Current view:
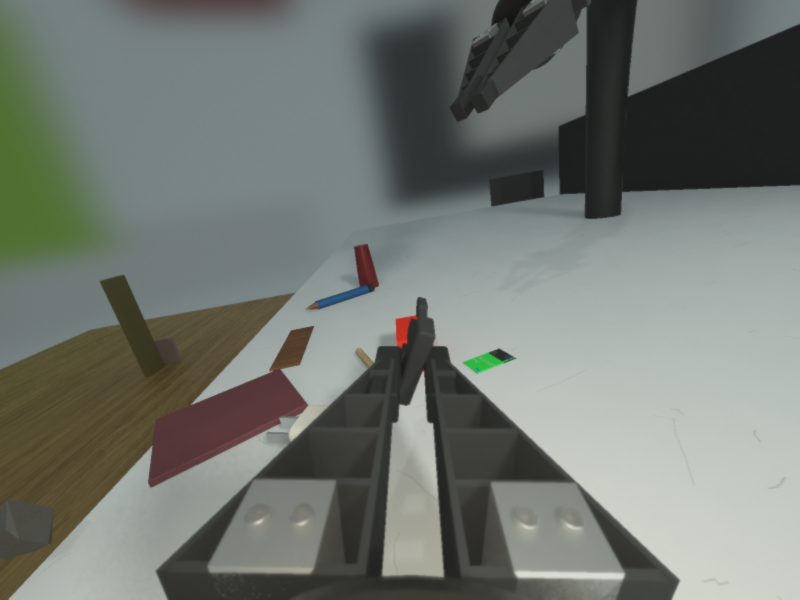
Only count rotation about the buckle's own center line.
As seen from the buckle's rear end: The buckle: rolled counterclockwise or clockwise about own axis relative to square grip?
clockwise
